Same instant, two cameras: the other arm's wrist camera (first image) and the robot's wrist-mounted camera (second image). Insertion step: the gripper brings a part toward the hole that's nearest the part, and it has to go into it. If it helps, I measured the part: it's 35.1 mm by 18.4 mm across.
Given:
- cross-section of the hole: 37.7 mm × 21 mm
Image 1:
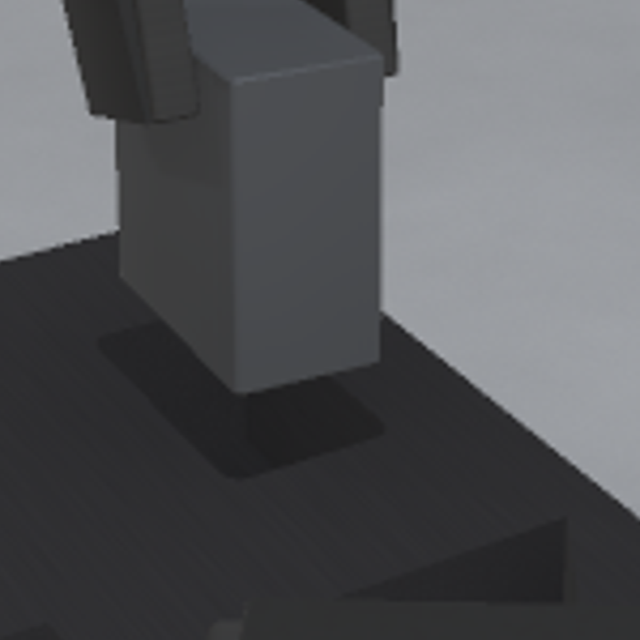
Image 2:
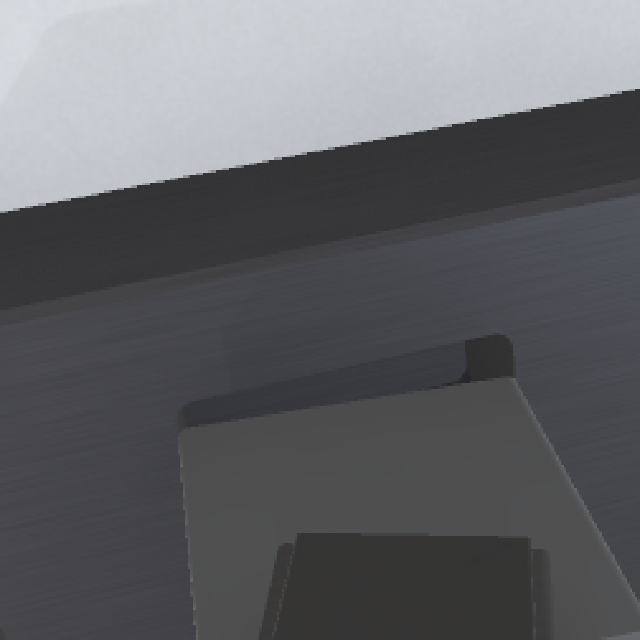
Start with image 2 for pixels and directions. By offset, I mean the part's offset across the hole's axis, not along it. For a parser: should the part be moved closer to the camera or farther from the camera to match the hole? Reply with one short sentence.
It should be moved farther from the camera.
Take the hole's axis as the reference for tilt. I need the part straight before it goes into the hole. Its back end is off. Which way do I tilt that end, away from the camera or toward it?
Away from the camera.
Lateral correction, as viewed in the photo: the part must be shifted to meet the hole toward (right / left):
Right
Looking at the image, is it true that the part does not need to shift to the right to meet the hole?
No
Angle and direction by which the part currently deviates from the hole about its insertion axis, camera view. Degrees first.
3.2° clockwise
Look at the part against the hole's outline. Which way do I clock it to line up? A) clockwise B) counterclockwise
B
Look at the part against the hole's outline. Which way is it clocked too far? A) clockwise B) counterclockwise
A
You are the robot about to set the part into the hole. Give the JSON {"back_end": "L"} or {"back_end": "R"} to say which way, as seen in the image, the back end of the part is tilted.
{"back_end": "L"}
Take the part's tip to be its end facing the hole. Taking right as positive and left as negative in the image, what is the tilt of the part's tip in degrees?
1.6°
